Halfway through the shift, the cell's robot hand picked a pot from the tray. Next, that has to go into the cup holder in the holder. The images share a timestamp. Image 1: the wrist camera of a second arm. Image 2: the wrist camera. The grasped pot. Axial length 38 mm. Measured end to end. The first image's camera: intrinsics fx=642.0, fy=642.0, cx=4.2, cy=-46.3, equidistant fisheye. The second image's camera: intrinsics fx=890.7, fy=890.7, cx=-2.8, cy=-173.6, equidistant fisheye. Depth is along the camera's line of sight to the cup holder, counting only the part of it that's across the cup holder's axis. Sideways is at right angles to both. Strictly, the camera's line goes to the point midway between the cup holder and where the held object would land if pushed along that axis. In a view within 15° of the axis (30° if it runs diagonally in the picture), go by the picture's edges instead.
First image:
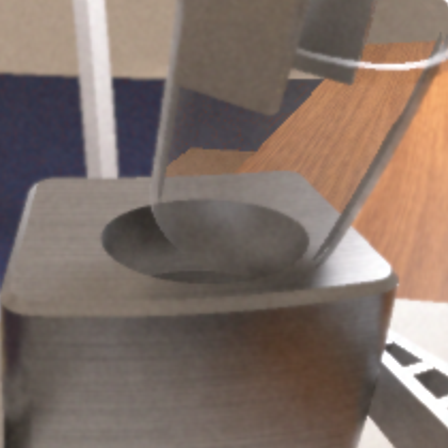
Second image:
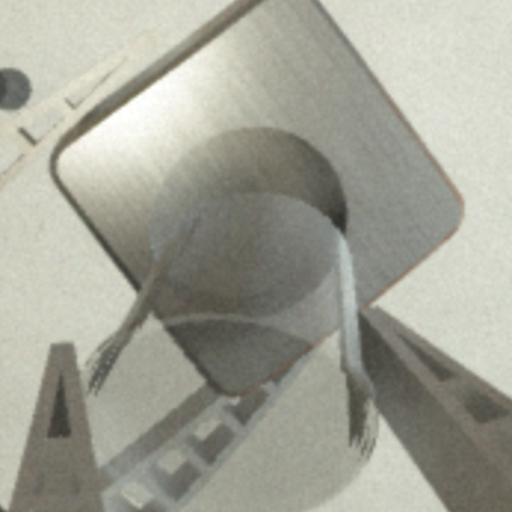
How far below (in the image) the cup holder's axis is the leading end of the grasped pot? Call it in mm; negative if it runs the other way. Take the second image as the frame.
7
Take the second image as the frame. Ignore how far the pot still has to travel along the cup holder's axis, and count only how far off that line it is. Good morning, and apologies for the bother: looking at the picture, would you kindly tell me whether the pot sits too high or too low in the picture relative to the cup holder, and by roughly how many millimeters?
Too low, by 7 mm
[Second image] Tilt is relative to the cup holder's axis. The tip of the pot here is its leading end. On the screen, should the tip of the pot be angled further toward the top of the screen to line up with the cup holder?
No
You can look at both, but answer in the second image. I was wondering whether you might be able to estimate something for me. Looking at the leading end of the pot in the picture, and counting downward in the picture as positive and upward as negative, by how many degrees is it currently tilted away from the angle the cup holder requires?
-19.8°
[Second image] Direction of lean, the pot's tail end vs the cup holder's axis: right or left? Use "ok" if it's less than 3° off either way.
left
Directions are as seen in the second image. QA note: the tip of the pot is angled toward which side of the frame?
Right
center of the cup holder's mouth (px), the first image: (205, 235)
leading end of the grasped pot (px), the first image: (247, 204)
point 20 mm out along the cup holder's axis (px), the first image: (211, 117)
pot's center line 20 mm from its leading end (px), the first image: (286, 100)
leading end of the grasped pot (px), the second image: (255, 273)
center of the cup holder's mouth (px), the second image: (250, 224)
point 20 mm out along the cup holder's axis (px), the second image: (272, 249)
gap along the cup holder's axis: 7 mm
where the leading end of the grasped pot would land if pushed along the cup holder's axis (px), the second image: (249, 264)
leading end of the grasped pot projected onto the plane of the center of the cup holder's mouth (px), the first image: (244, 244)
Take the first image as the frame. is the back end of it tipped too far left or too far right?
right
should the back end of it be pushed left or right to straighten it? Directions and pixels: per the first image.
left
